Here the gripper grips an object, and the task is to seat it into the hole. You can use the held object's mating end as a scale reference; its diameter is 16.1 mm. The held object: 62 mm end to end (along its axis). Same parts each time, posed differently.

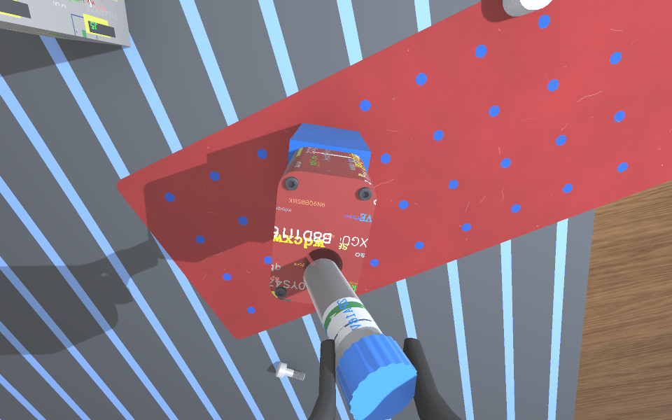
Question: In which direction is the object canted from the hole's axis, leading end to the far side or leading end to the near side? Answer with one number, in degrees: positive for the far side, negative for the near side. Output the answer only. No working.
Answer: 5
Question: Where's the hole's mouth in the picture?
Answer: (322, 265)
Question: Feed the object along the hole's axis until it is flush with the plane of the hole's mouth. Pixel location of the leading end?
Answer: (320, 268)
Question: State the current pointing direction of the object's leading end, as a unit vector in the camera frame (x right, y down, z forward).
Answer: [-0.32, -0.31, 0.89]

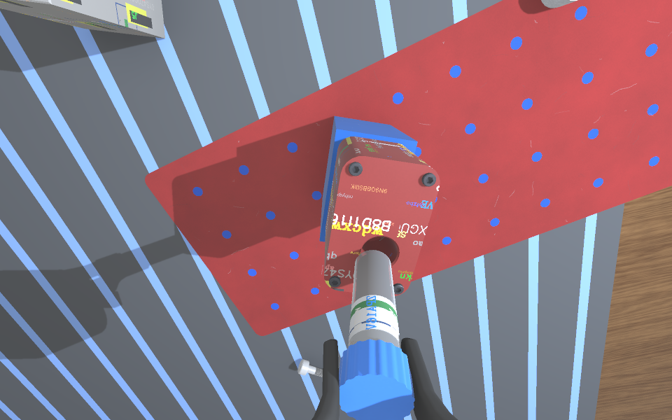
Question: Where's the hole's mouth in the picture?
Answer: (379, 253)
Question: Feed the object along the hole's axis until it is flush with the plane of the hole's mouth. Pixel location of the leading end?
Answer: (372, 261)
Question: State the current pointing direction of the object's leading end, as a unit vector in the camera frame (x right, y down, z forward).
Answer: [0.10, -0.40, 0.91]
